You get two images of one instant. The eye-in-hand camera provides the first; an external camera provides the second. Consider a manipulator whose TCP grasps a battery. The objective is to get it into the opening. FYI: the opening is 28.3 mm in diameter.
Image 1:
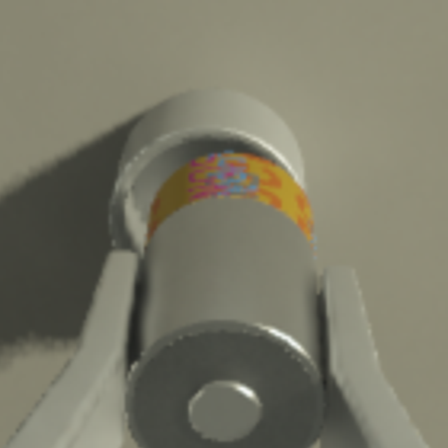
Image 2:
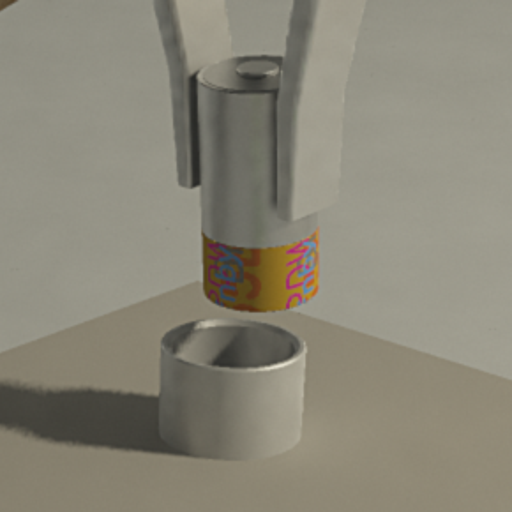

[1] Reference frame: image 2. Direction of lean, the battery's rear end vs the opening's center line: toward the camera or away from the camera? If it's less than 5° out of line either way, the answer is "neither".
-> neither
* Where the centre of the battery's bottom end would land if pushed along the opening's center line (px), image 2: (258, 342)
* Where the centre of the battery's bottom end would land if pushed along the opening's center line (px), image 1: (231, 197)
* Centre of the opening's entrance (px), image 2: (233, 343)
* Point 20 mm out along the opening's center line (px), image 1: (205, 270)
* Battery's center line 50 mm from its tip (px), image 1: (225, 408)
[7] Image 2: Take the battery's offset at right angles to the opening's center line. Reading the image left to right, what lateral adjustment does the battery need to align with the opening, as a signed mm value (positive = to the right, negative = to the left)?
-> -5.7 mm
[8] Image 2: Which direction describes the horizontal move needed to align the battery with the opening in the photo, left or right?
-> Left
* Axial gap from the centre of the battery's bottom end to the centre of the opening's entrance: 12.6 mm
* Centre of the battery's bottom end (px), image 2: (260, 289)
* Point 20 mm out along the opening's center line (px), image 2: (236, 259)
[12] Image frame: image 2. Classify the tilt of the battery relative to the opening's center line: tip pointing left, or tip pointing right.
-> Right
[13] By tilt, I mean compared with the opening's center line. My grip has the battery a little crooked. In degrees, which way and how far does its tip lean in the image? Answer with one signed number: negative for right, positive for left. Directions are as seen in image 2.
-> -3°
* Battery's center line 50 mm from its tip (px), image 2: (257, 72)
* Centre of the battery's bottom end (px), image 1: (230, 226)
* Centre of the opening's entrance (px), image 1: (208, 221)
